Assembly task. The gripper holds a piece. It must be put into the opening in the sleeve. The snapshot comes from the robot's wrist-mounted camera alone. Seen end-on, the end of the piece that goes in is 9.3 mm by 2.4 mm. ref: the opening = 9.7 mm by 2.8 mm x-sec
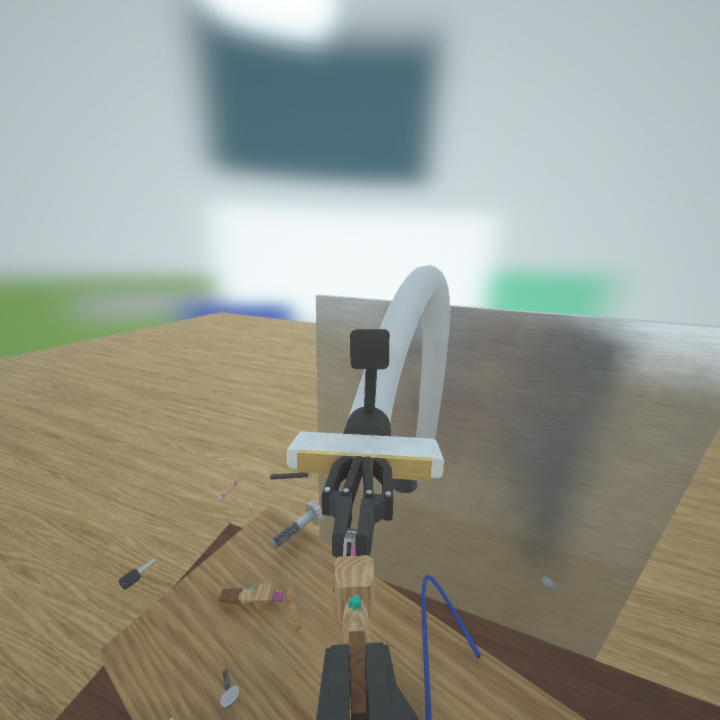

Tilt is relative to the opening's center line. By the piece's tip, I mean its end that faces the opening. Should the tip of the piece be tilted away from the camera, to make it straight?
Yes
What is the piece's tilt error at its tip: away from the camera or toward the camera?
The tip is off by 14° toward the camera.
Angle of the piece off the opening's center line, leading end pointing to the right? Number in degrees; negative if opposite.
-11
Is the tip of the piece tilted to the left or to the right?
The tip is tilted to the left.
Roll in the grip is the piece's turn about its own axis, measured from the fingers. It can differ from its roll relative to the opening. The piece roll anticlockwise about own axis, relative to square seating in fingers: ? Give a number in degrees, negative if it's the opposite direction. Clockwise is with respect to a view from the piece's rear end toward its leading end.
0
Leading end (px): (353, 554)
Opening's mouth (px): (348, 551)
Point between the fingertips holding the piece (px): (357, 667)
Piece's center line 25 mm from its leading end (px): (354, 588)
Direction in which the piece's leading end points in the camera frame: [-0.05, 0.00, 1.00]
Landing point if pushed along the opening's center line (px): (353, 552)
